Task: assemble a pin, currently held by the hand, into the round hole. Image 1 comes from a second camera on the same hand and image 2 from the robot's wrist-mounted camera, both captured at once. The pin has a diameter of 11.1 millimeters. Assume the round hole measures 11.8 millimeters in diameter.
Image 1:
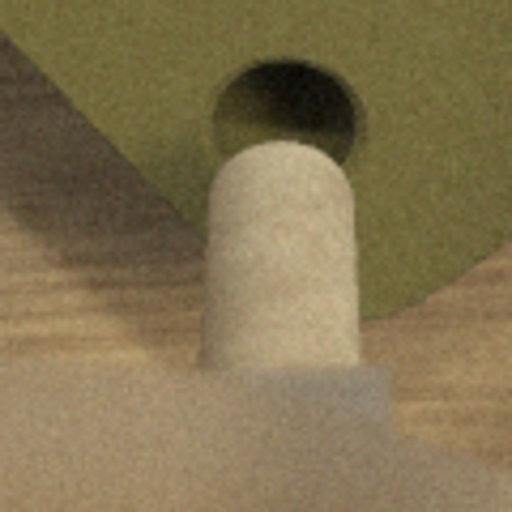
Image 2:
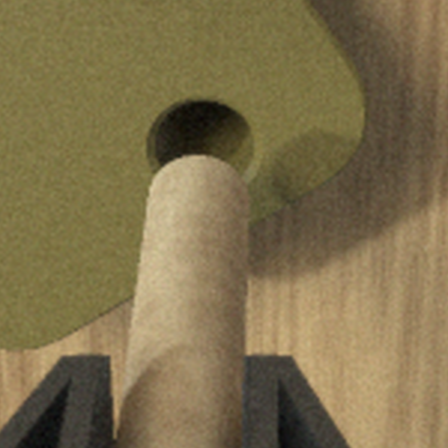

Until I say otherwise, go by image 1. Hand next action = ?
It's lined up and straight, so guide it straight in.
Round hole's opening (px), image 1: [284, 132]
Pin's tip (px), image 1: [281, 205]
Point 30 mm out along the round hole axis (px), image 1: [281, 335]
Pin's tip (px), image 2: [198, 200]
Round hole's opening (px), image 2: [204, 149]
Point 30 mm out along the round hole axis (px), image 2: [194, 283]
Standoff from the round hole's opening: 12.1 mm
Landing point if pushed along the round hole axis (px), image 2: [202, 150]
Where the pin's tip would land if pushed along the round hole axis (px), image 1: [282, 130]
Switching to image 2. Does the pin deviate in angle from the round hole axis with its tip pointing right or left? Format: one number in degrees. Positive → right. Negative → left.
0
